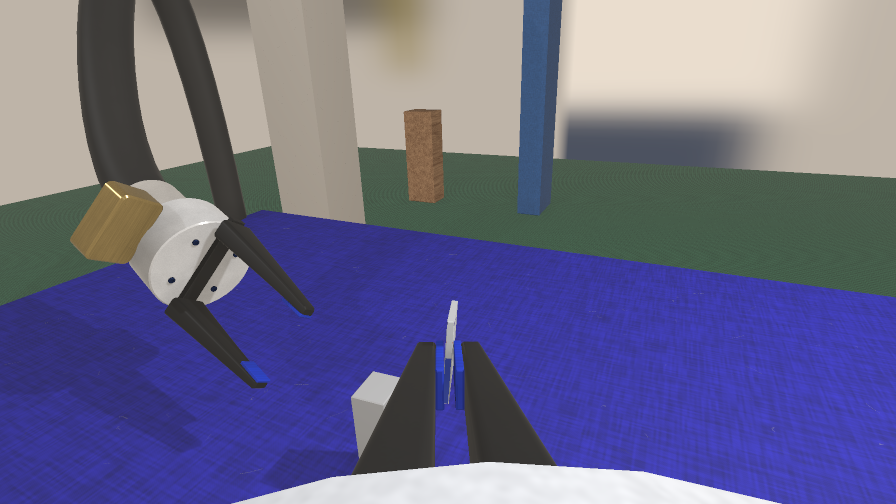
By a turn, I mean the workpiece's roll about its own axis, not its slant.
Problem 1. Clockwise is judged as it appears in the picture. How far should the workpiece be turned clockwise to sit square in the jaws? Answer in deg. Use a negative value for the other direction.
-4.4
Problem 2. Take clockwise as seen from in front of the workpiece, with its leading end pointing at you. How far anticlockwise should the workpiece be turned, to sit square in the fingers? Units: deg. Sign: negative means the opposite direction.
-4.4
